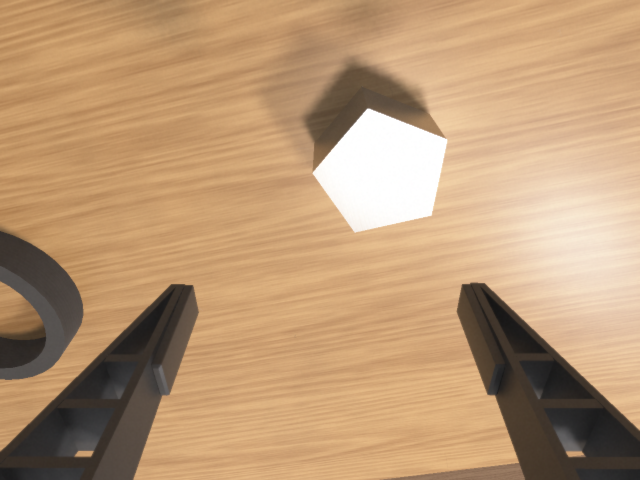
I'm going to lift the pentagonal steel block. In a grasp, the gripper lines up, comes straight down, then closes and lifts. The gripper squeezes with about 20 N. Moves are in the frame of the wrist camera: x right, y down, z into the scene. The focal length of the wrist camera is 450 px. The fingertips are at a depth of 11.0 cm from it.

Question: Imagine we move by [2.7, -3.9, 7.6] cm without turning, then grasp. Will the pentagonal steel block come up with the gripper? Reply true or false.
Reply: false
